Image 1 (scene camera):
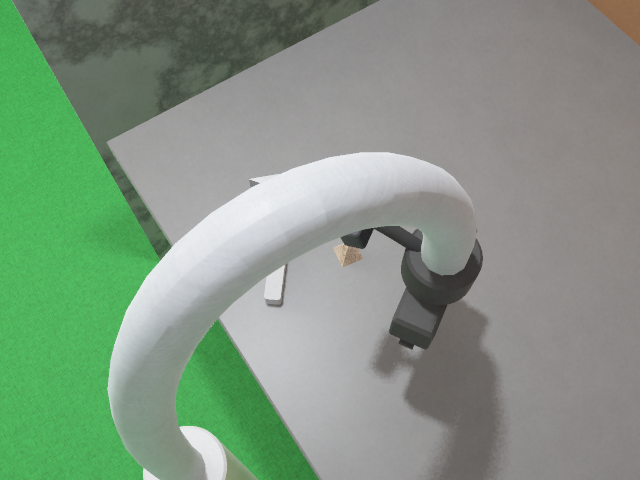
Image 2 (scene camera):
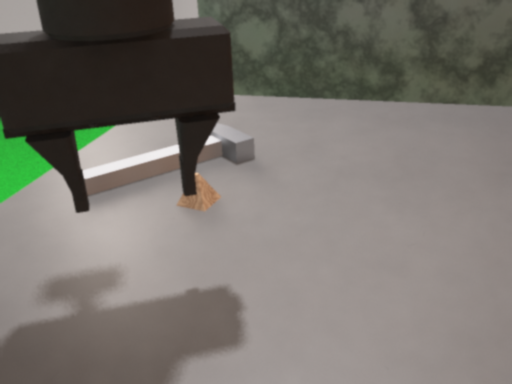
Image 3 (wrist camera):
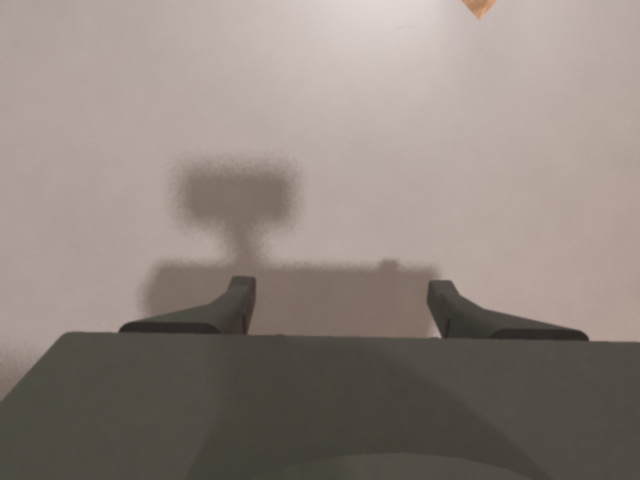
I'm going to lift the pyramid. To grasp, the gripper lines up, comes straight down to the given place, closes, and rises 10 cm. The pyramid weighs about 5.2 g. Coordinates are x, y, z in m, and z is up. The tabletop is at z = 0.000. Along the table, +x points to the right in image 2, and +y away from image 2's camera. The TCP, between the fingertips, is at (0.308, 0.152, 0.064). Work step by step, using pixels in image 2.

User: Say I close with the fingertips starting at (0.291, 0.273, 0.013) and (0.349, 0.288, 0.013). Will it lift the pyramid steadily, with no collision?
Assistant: Open fingertips: (154, 189) and (219, 179)
Their height above the table: 0.013 m
Way in: clear.
The fingers overlap it by 0.007 m from their tips.
They meet a corner or a slope.
That's too steep for friction to hold.
Answer: No
